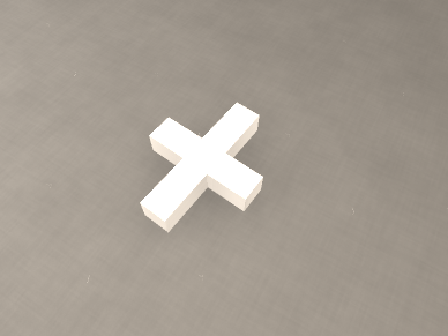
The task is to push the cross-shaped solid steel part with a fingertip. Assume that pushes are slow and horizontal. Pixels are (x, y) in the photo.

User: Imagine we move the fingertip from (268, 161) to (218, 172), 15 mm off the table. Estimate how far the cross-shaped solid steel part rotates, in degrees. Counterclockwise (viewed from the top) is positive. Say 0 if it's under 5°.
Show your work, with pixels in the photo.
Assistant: In the photo, it goes mostly left.
The center of mass is at (204, 162).
The push's line passes below the center of mass.
Pushing left, below the center of mass, turns it clockwise.
Answer: -18
